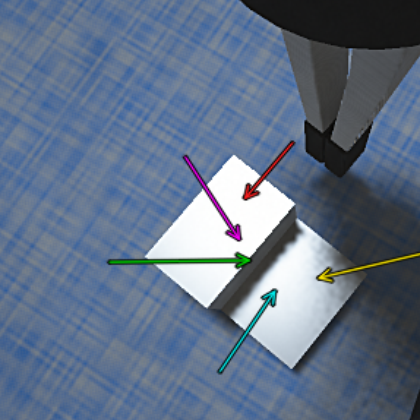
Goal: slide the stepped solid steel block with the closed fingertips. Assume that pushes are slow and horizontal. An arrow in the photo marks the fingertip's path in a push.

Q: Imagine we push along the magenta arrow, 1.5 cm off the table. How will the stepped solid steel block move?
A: It slides along with almost no turn.
